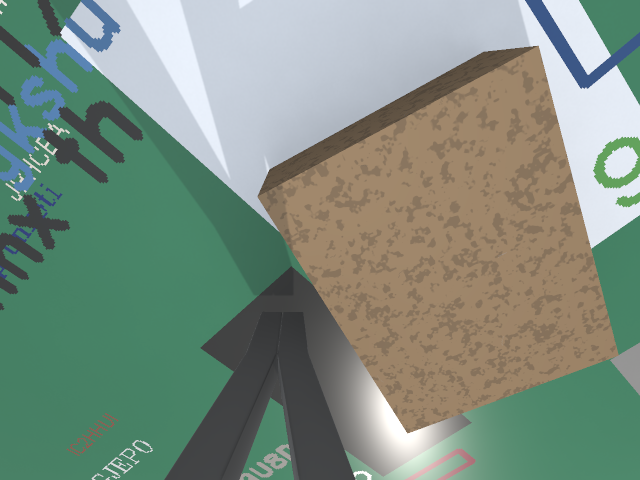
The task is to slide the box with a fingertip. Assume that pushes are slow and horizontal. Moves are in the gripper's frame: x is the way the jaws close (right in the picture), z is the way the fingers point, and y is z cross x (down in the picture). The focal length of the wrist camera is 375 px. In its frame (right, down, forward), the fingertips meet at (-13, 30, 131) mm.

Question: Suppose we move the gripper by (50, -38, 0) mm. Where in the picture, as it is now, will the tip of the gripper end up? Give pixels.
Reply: (440, 225)

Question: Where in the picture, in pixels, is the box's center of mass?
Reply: (441, 261)

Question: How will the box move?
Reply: It slides, and turns clockwise by about 20° (seen from above).

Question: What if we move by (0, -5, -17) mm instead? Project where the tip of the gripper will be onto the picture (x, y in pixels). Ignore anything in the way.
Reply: (278, 345)

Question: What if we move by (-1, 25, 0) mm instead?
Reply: (282, 378)

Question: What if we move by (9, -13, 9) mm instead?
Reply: (308, 280)

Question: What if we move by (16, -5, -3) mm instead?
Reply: (328, 318)
